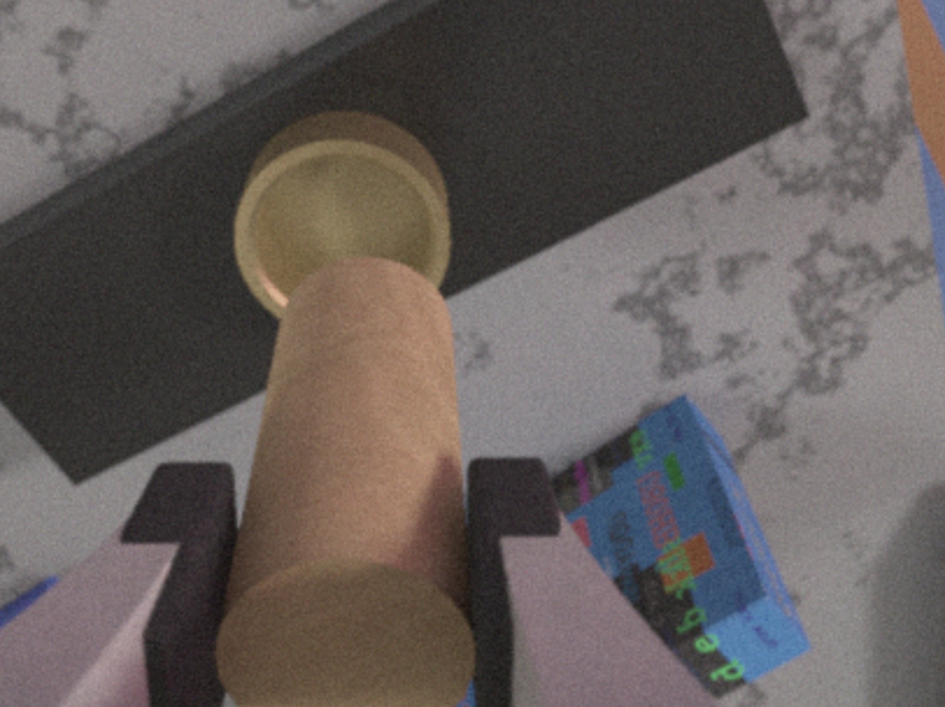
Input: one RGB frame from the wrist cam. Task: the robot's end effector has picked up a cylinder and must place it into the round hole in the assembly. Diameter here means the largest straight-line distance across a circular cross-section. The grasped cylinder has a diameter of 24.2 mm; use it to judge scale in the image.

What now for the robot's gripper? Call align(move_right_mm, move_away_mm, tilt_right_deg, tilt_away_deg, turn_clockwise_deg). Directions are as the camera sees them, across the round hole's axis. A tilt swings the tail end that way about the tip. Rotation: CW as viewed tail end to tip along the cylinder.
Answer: align(-4.8, -0.1, 0, 0, 0)
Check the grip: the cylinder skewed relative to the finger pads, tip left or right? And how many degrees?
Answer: 0 deg
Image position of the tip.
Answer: (366, 335)
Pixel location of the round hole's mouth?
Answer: (342, 244)
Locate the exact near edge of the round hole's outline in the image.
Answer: (349, 160)
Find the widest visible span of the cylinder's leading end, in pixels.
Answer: 172 px
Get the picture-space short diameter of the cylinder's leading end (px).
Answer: 150 px
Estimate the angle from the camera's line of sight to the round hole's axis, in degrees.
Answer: 24 deg
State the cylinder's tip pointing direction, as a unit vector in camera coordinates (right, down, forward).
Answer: [-0.03, -0.51, 0.86]
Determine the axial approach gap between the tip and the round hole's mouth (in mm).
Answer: 30.4 mm
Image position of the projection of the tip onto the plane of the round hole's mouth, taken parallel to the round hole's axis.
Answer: (372, 247)
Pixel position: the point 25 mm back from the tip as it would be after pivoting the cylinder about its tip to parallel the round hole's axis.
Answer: (360, 432)
